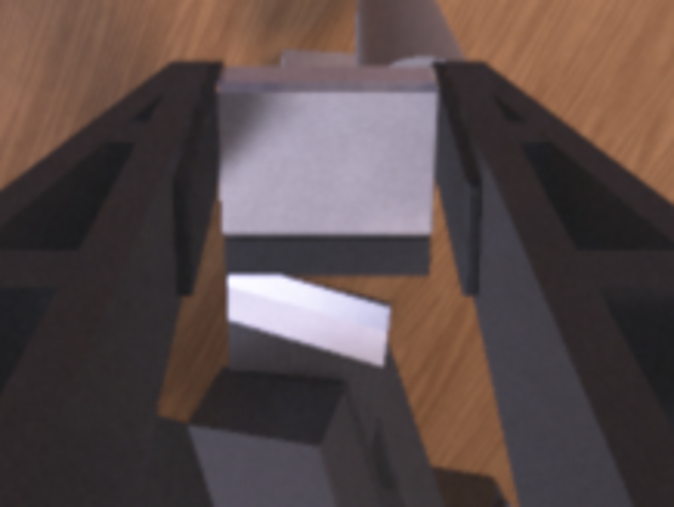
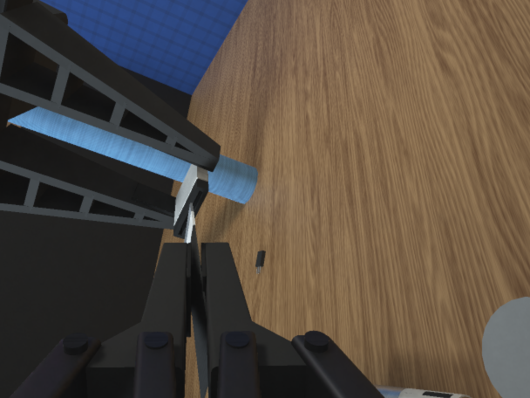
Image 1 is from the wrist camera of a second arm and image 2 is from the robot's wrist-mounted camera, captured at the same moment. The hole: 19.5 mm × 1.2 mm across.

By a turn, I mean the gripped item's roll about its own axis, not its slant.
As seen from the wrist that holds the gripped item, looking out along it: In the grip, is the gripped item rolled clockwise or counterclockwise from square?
clockwise

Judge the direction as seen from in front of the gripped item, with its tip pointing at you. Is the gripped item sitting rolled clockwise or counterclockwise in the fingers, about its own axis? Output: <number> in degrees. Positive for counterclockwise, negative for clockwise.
7
